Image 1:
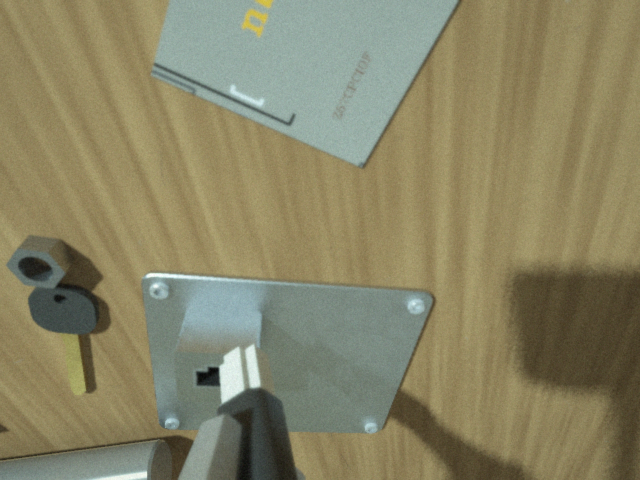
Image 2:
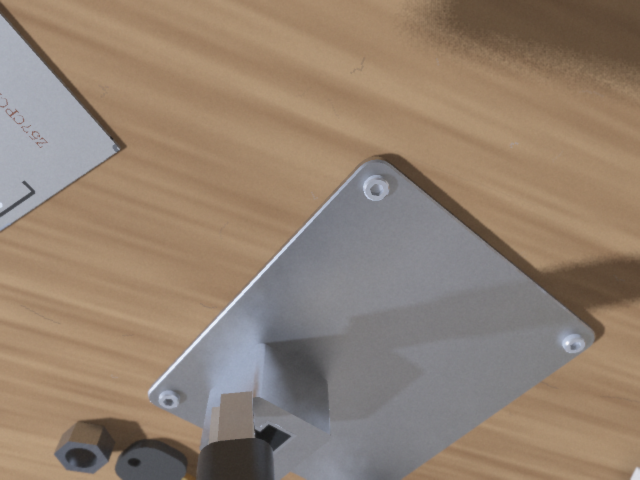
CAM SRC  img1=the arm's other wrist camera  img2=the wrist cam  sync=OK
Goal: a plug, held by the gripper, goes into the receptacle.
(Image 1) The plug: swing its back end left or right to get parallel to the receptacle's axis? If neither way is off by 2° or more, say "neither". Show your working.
Tip at (244, 360)
30 mm back along its center line: (257, 467)
If it were straight, that would be at (232, 471)
The difference has a component of 24.6 px right
At about 4.64 px/mm, that's 24.6 / 4.64 = 5.3 mm
Its back end leans asin(5.3 / 30) = 10° that way, so its tip points left
Answer: left

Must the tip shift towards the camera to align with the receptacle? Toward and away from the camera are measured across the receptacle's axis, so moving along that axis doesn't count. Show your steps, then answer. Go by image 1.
Image 1: tip at (244, 360), receptacle at (216, 379)
Image 2: tip at (238, 413), receptacle at (265, 443)
Let g be the gap along the axis, d the offset away from image 1's camera, and s the offset to the right in image 1
s ≈ 6.9 mm
In image 1 it looks -5.6 mm out along the axis: 0.8 g + 0.6 d - 0.02 s = -5.6
In image 2 it looks -6.2 mm across the axis (right is positive): 0.78 d + 0.62 s = -6.2
Solving: g = 3.2 mm, d = -13.4 mm
Answer: no

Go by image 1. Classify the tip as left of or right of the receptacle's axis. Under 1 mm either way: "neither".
right

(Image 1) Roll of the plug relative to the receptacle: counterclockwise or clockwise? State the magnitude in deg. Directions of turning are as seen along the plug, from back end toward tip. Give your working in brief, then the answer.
Across its tip, its midline runs from (227, 371) to (260, 349)
Matched to the receptacle, that would run from (222, 362) to (265, 358)
So it's rolled about 40° counterclockwise
Answer: counterclockwise, 40°

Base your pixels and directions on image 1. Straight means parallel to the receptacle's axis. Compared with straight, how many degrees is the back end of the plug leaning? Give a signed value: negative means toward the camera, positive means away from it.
-3°

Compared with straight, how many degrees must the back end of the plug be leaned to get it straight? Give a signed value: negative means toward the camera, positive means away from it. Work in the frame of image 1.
+3°

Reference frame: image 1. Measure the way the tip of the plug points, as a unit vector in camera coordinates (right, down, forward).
[-0.25, -0.54, 0.80]

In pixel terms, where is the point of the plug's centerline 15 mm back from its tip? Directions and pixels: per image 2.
(237, 465)

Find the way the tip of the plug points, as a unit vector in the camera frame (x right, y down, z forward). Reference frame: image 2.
[-0.12, -0.38, 0.92]

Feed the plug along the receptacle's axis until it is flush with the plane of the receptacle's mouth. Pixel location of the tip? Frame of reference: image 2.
(239, 402)

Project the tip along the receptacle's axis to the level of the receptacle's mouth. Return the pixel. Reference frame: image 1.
(245, 351)
